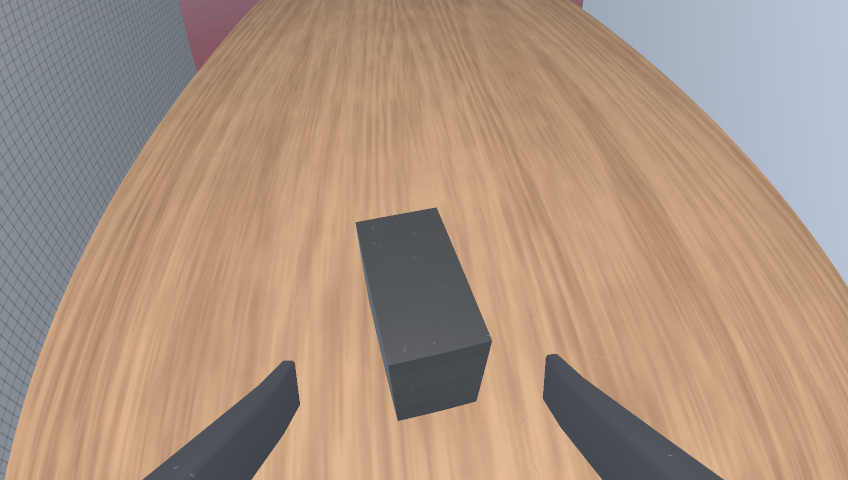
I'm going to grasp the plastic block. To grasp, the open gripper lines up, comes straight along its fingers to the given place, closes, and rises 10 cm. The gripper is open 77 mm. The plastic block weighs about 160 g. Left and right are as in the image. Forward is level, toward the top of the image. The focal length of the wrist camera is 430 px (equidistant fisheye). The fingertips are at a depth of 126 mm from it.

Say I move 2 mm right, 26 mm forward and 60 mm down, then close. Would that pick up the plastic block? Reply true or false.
true
